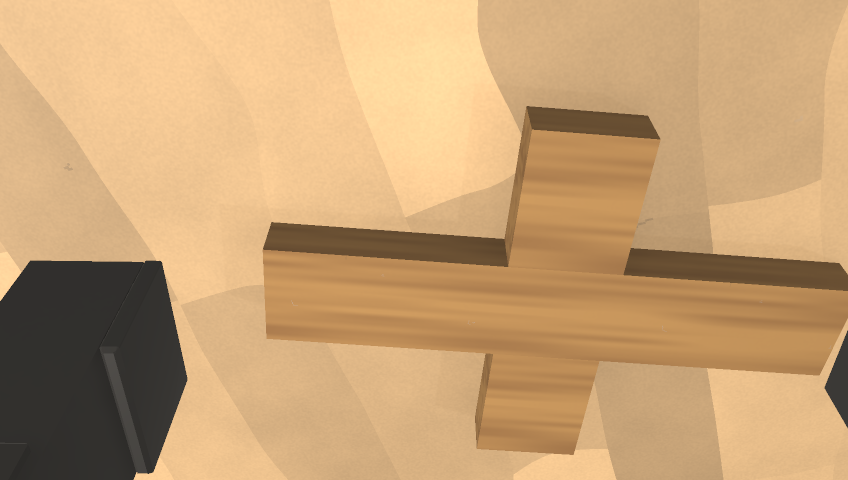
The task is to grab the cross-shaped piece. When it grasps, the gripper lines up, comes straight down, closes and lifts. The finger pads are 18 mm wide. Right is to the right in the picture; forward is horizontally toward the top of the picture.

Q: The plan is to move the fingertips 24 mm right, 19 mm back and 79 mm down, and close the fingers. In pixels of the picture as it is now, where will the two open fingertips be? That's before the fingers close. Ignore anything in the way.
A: [405, 155] and [771, 159]

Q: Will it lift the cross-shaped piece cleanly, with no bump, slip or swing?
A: Yes.
